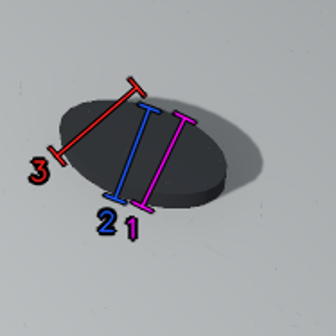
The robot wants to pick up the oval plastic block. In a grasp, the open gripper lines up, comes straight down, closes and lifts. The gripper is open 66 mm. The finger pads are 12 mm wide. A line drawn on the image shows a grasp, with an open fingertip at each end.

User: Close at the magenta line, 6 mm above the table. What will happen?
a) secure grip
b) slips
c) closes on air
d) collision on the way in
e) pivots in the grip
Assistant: a
